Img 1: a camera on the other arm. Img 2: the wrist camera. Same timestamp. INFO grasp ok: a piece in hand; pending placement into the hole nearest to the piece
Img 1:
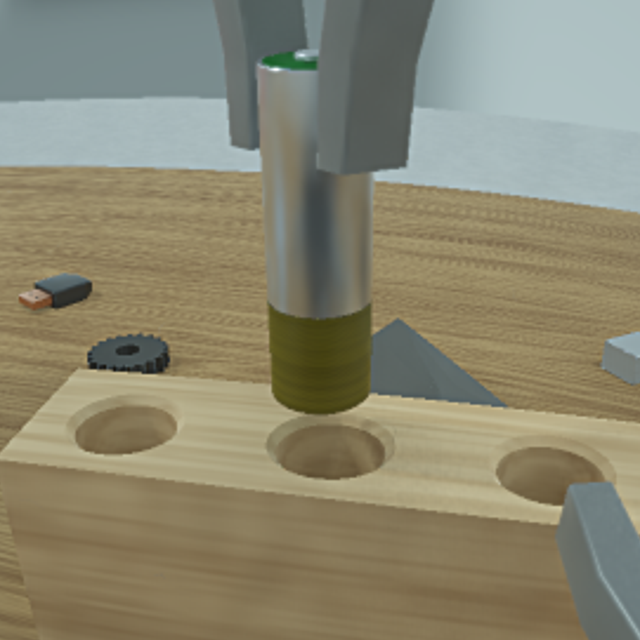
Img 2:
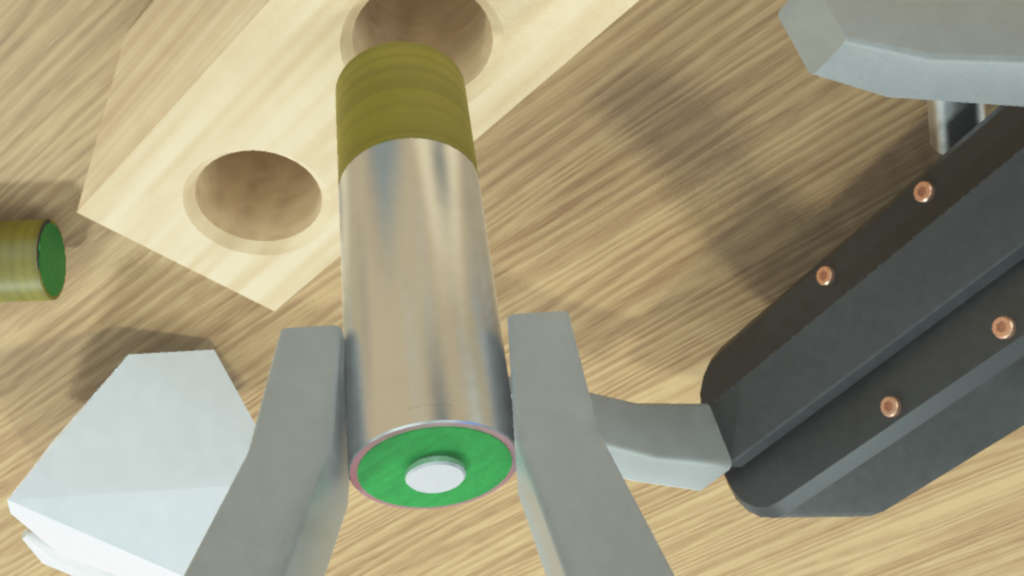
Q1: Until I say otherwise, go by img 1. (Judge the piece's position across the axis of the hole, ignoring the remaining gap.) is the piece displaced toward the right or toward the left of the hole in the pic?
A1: toward the left
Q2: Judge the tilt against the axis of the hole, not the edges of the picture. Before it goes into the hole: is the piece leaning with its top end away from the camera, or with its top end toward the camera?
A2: toward
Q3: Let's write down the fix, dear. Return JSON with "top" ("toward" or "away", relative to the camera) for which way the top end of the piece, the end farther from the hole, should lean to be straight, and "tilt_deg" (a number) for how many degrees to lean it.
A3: {"top": "away", "tilt_deg": 4}
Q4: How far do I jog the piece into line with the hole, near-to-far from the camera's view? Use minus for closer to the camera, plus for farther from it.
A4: -3.3 mm
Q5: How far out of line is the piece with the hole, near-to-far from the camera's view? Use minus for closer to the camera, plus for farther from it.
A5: +3.3 mm
